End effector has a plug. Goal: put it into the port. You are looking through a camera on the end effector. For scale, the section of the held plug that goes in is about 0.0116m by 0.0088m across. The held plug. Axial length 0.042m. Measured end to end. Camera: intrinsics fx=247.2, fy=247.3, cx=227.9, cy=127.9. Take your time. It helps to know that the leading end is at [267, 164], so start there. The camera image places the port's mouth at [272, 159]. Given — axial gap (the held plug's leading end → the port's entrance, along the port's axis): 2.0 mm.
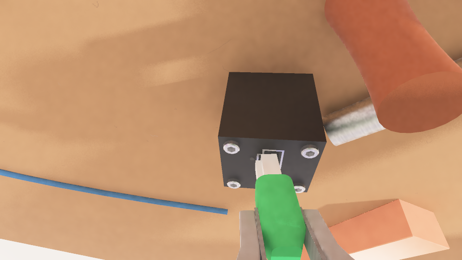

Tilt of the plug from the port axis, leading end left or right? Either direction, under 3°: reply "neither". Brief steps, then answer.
Leading end at [267, 164]
30 mm back along its center line: [279, 223]
If it were straight, that would be at [267, 234]
The difference has a component of 11.3 px right
At about 2.95 px/mm, that's 11.3 / 2.95 = 3.8 mm
Its tail end leans asin(3.8 / 30) = 7° that way, so its leading end points left
Answer: Left
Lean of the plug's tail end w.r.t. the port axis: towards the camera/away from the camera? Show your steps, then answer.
If it were straight, the plug would be seen about 56° from end-on
It's seen about 41° from end-on
Its tail end leans 56 - 41 = 15° towards the camera, so its leading end points away from the camera
Answer: Towards
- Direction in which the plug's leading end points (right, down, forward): [0.01, -0.54, 0.84]
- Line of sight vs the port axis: 55°
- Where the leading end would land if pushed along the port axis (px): [267, 160]
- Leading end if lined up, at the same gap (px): [272, 163]
